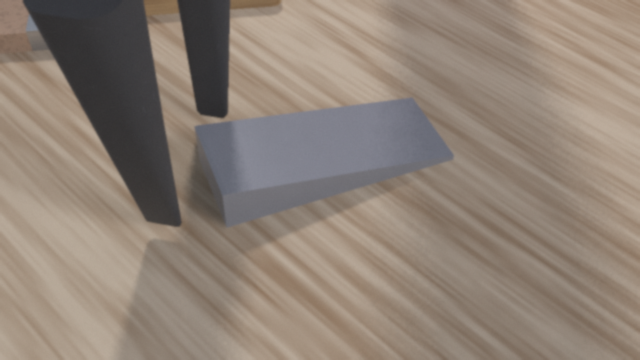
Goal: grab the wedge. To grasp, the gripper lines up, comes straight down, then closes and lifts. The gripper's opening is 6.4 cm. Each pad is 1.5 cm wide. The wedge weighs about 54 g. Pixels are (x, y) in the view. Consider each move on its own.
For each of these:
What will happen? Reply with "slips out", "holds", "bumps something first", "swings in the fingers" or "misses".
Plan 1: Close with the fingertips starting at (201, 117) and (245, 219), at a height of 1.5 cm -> holds
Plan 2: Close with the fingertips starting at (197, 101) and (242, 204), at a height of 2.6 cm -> misses
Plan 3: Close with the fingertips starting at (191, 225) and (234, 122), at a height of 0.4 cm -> slips out
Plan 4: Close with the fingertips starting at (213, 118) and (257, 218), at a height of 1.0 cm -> holds
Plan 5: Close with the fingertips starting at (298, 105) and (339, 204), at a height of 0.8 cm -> holds
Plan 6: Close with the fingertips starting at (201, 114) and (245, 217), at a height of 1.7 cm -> holds
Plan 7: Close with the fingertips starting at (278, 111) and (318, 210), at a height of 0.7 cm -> holds
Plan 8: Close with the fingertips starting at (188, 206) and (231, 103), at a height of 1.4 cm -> slips out
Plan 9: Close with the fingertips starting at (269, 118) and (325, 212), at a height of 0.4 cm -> holds
